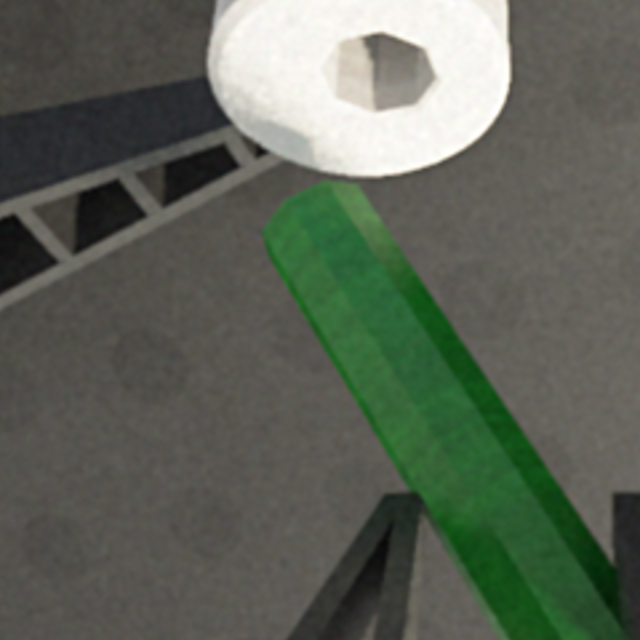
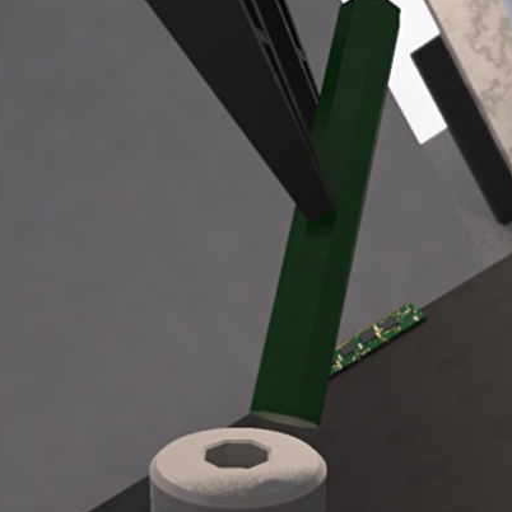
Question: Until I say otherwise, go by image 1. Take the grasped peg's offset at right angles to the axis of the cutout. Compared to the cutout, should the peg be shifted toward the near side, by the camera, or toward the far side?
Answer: Toward the near side, 12.0 mm.
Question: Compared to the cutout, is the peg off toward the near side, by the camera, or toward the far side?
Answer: Toward the far side, 12.0 mm.
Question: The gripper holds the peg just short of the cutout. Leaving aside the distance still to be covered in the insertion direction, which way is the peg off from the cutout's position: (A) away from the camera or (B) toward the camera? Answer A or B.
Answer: A
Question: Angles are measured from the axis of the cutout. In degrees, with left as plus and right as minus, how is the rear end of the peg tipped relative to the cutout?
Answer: -30°
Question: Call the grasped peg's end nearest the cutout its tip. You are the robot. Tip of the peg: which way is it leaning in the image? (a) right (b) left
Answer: b
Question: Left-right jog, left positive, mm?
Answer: -6.0 mm
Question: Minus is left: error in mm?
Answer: -6.0 mm
